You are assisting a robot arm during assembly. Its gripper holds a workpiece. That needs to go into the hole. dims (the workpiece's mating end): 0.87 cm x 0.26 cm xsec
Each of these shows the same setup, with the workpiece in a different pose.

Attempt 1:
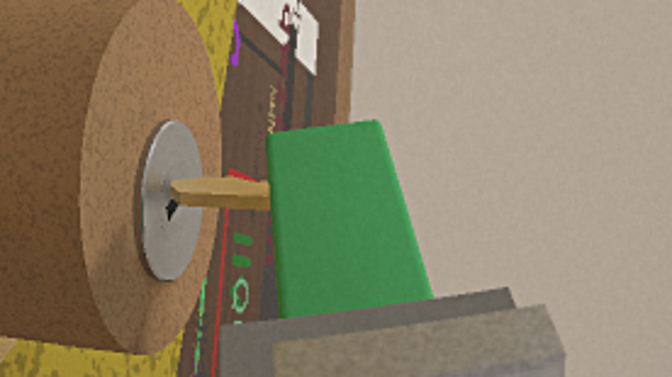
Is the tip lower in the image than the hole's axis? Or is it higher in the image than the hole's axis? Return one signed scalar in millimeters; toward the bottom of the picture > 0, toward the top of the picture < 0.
-2.2
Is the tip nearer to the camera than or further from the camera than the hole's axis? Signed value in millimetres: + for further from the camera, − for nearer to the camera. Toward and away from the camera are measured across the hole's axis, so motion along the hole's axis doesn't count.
-3.1
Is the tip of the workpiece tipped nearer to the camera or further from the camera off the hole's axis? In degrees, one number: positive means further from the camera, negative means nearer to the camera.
0
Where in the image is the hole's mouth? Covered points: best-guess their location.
x=175, y=201
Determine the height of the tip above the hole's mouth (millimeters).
0.7 mm

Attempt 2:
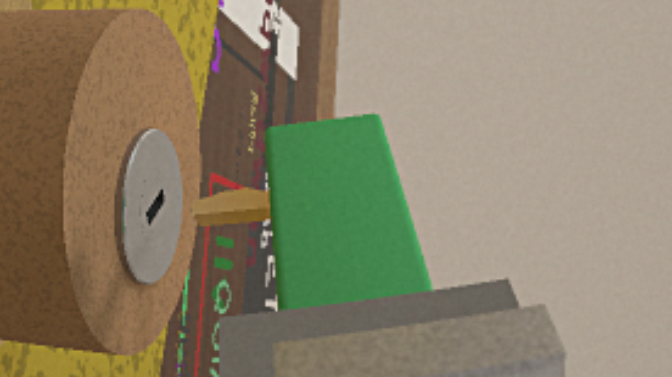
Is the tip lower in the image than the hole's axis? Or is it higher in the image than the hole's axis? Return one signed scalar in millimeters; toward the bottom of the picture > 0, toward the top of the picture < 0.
0.0
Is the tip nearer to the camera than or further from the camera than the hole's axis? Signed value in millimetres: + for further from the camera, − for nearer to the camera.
0.0
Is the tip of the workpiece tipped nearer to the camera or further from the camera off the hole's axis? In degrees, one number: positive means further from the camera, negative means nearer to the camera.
19
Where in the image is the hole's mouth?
x=155, y=207
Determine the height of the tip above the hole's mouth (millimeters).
8.2 mm
